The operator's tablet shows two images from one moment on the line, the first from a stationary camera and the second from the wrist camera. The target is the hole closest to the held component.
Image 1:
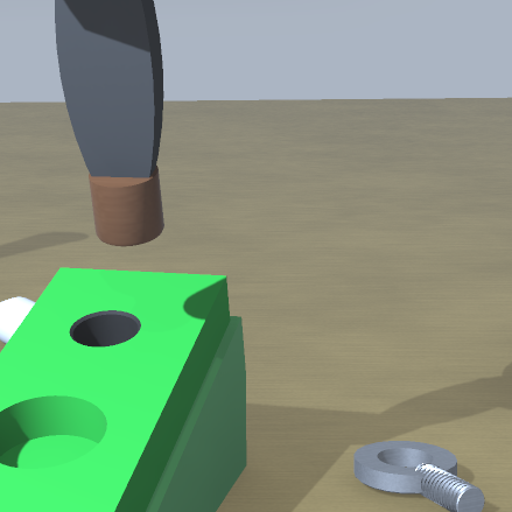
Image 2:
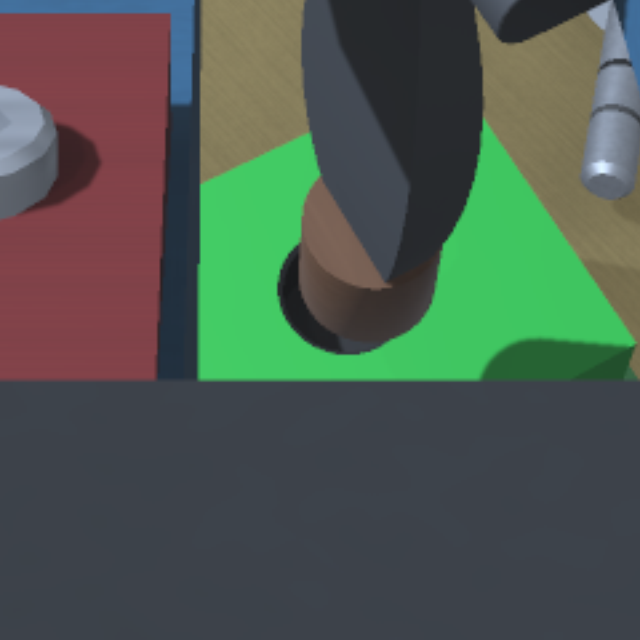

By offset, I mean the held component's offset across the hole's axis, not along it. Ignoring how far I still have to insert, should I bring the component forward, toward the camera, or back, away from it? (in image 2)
I should bring it back.

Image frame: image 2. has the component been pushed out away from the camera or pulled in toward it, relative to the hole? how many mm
pulled in toward the camera, 8.4 mm

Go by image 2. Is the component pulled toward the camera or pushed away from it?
pulled

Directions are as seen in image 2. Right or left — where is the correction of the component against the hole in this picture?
Left

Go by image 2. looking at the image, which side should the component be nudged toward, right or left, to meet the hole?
left
